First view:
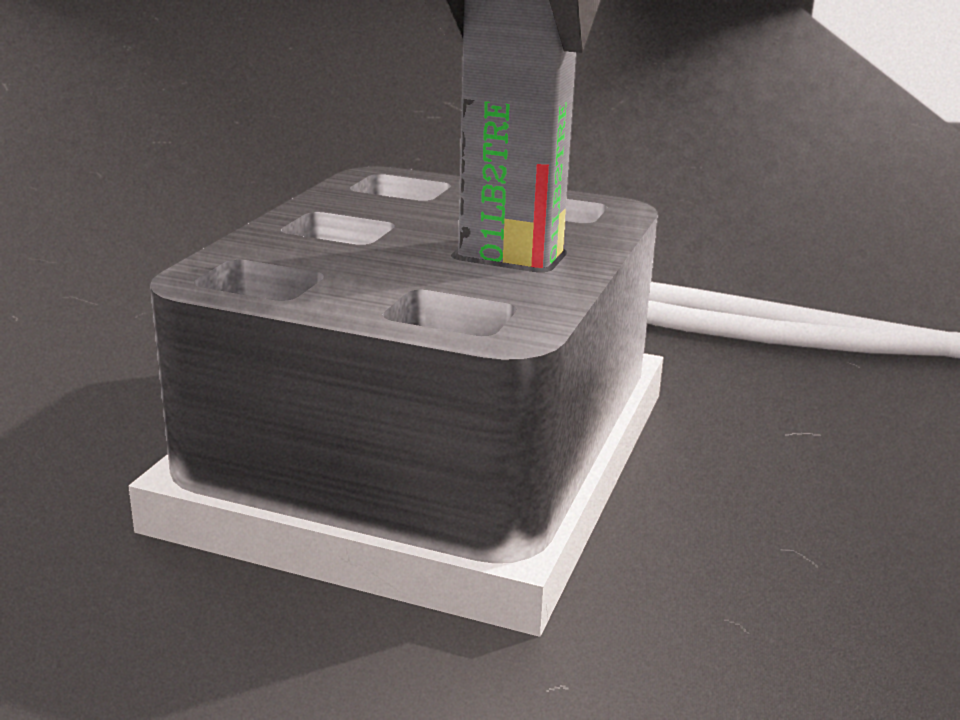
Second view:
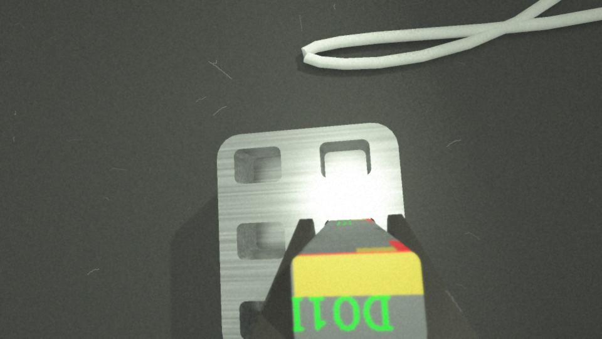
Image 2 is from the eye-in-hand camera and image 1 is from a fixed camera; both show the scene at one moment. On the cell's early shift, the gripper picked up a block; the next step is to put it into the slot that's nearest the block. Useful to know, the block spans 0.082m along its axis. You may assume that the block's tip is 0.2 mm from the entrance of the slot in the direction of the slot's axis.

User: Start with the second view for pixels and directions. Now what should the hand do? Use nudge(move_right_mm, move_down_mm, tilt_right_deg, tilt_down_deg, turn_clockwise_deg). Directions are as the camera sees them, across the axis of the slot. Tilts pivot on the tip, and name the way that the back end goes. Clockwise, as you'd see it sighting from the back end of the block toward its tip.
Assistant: nudge(0.0, 0.6, 0, 0, 0)
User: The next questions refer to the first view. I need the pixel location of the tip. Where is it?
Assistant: (510, 251)
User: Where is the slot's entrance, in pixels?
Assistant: (509, 253)
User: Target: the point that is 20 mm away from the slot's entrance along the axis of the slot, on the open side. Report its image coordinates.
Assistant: (514, 150)
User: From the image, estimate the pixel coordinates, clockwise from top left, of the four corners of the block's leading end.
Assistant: (455, 255), (478, 235), (565, 248), (546, 269)
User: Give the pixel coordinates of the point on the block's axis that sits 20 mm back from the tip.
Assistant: (515, 148)
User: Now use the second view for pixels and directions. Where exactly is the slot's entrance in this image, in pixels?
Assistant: (350, 236)
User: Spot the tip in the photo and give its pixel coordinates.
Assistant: (350, 235)
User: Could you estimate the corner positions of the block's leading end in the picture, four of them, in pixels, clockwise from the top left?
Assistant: (326, 220), (372, 218), (375, 250), (328, 252)
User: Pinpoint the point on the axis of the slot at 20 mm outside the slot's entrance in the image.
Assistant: (351, 244)
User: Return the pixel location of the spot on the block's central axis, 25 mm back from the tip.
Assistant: (351, 244)
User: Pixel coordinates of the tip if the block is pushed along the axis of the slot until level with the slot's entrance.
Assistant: (350, 235)
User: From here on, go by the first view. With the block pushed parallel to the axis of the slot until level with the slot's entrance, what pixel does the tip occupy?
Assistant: (510, 252)
